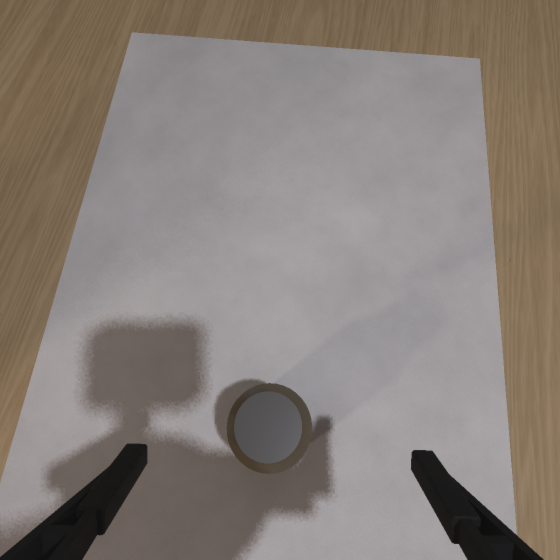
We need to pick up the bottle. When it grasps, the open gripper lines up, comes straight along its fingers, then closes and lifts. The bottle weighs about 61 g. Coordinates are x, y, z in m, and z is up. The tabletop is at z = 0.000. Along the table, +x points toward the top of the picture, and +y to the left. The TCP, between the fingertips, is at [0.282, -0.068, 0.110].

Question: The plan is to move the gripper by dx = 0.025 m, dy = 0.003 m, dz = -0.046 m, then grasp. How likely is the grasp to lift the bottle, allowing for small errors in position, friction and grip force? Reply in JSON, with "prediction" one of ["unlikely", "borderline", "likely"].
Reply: {"prediction": "borderline"}
